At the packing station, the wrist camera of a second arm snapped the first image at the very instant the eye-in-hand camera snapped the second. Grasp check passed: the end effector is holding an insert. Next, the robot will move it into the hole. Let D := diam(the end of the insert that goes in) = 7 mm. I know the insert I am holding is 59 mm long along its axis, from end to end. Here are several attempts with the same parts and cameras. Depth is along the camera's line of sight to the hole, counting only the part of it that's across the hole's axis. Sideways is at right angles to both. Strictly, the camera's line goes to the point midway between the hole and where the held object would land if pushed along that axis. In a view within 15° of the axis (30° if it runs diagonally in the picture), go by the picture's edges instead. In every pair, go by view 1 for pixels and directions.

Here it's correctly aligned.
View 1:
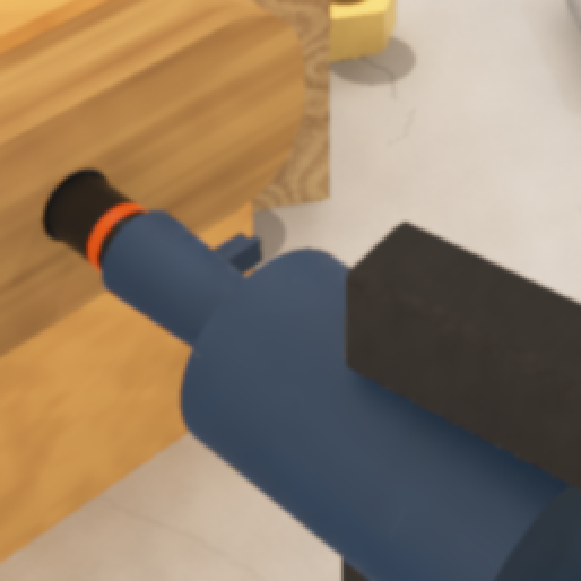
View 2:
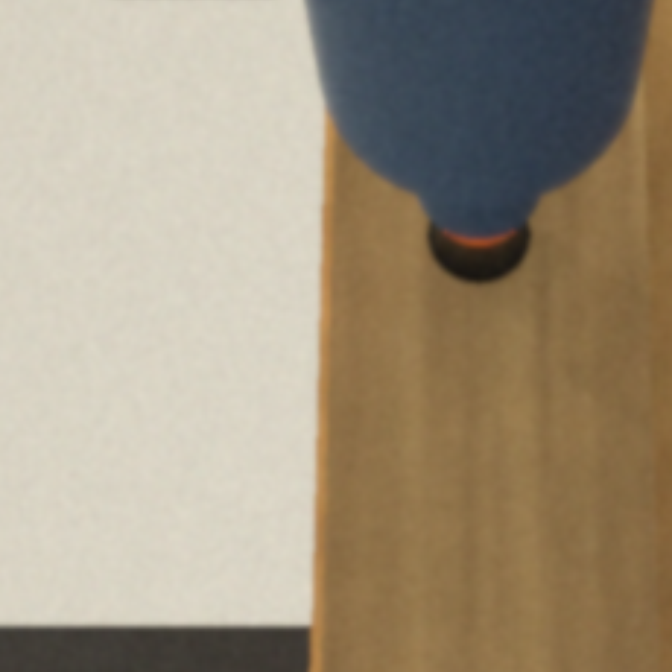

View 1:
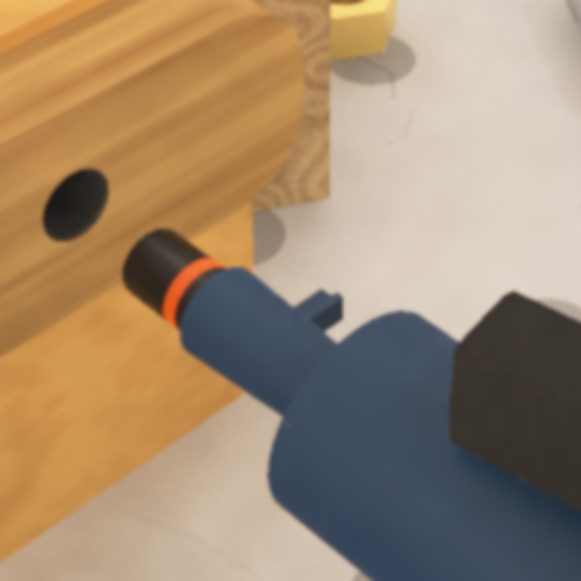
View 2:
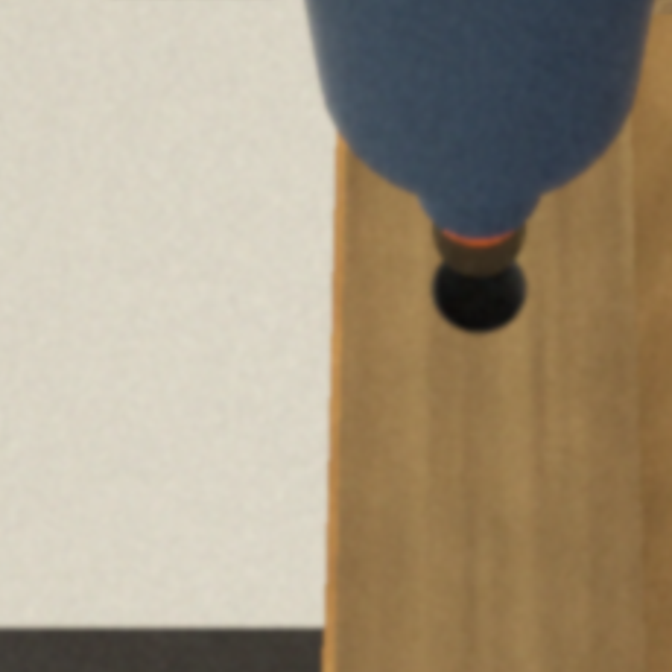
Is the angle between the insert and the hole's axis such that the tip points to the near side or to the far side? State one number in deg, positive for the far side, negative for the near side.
0.0

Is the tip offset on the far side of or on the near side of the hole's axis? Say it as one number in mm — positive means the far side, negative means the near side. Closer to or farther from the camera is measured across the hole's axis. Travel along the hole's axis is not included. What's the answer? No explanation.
0.0

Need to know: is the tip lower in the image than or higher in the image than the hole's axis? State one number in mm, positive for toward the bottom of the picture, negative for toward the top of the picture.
0.0
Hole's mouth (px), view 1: (76, 205)
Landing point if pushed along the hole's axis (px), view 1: (76, 205)
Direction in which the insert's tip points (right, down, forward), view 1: [-0.70, -0.49, 0.52]
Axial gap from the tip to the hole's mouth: 10.8 mm

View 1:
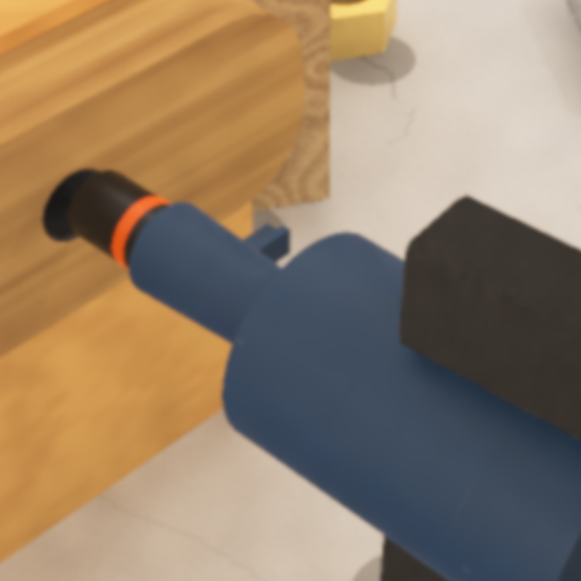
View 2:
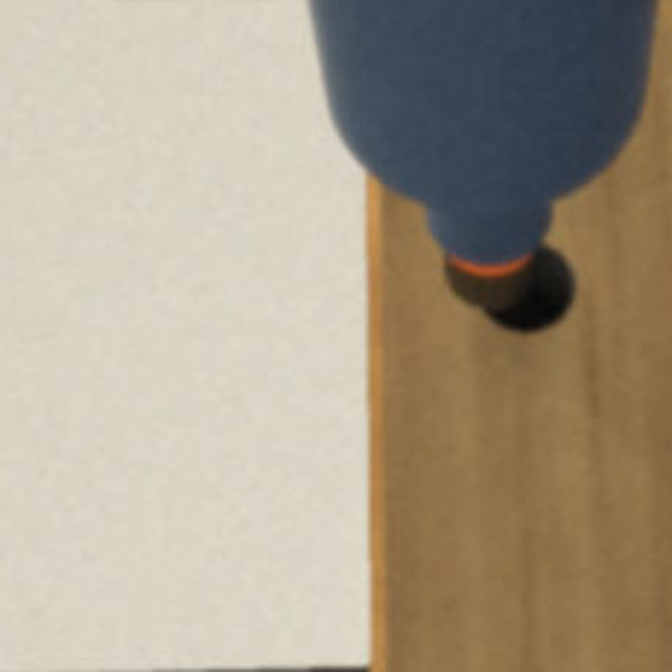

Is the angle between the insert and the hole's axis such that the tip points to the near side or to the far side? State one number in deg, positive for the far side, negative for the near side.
-1.2

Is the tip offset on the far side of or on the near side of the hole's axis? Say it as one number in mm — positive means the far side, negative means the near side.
-2.4

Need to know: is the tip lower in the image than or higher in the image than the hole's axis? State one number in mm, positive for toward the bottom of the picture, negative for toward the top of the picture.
-1.3
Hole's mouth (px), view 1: (76, 205)
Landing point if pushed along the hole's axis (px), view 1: (71, 184)
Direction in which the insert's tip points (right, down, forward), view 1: [-0.74, -0.45, 0.50]
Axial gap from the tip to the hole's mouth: 3.7 mm

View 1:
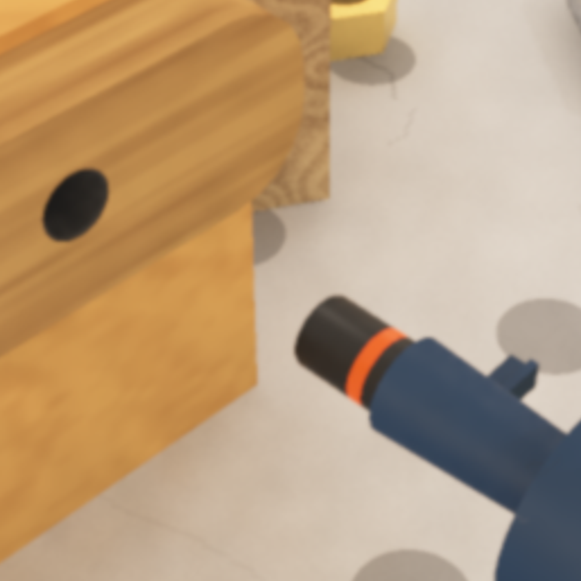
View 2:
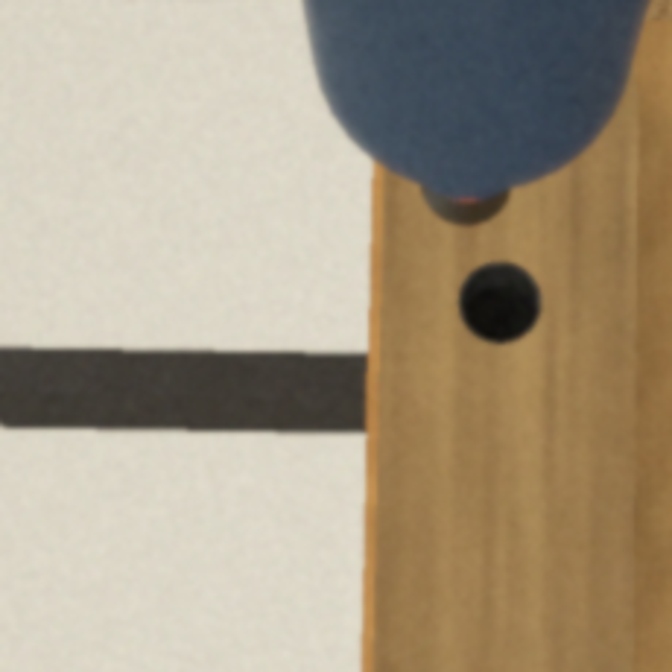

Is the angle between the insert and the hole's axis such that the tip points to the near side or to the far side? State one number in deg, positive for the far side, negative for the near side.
-3.2

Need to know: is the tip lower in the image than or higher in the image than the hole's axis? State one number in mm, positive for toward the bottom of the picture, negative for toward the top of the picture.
-4.0
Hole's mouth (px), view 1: (76, 205)
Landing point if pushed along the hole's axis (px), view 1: (97, 168)
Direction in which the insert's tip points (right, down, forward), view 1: [-0.74, -0.47, 0.47]
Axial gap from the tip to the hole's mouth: 30.1 mm
